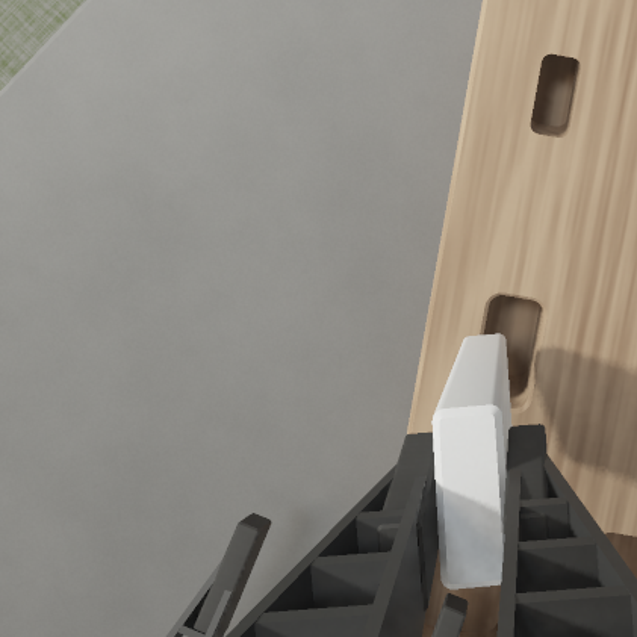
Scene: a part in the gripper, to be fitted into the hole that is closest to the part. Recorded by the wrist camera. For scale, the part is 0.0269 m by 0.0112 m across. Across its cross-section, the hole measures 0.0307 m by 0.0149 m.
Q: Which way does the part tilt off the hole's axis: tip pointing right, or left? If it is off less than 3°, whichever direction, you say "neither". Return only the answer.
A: neither

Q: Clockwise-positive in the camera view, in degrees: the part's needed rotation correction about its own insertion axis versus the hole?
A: 14°

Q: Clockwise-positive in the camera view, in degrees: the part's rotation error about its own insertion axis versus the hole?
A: -14°

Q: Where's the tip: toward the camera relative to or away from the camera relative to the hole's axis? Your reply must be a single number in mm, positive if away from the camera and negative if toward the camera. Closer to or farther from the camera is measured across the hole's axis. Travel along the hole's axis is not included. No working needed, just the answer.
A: 5

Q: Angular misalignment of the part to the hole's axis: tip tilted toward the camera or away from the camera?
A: away

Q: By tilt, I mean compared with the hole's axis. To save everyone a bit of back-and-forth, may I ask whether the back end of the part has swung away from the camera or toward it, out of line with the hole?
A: Toward

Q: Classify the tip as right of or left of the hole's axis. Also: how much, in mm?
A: 4 mm left

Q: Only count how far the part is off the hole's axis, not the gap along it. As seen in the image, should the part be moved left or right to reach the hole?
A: Right
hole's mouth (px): [508, 353]
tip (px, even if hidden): [487, 388]
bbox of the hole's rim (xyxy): [471, 294, 545, 412]
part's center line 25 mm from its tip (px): [484, 409]
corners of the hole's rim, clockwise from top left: [490, 294], [545, 303], [525, 412], [471, 403]
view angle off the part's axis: 11°
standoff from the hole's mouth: 12 mm
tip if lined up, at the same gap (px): [506, 371]
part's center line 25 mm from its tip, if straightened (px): [481, 435]
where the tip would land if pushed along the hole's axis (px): [489, 369]
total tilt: 14°
